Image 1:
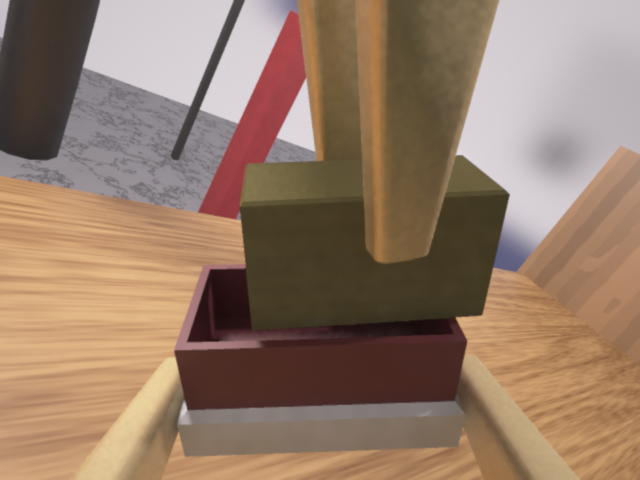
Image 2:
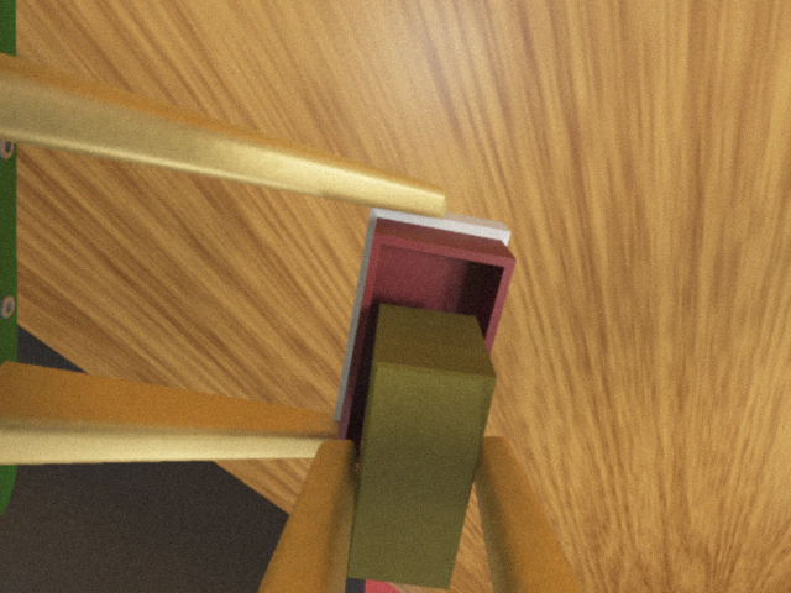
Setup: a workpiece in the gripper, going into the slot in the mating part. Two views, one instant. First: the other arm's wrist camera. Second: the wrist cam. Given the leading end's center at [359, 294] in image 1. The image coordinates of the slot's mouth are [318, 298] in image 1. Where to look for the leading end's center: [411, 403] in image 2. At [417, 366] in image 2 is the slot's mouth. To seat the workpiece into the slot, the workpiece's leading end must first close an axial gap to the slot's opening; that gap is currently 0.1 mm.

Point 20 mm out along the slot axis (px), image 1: [317, 189]
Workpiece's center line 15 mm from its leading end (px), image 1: [364, 216]
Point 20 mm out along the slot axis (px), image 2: [422, 434]
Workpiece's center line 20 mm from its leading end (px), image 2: [414, 478]
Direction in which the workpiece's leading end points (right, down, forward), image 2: [0.03, -0.33, 0.94]
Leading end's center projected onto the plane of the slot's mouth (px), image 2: [411, 403]
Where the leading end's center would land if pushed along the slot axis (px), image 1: [359, 295]
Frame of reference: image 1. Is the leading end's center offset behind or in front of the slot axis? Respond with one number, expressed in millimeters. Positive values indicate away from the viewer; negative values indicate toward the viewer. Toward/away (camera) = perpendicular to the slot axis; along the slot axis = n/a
1
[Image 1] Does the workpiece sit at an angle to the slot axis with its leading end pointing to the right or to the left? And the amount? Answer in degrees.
0°
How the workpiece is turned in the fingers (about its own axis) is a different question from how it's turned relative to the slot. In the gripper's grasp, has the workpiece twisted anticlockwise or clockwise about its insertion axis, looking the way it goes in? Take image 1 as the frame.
Clockwise
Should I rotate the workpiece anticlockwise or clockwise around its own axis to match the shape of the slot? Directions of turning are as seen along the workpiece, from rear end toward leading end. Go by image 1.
Clockwise
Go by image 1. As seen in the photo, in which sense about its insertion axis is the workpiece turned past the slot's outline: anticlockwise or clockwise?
anticlockwise
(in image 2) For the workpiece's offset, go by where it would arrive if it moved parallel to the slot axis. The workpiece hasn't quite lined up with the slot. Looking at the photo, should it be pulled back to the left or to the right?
It should be pulled back to the right.
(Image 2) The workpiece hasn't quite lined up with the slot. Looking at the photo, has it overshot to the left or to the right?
It has overshot to the left.
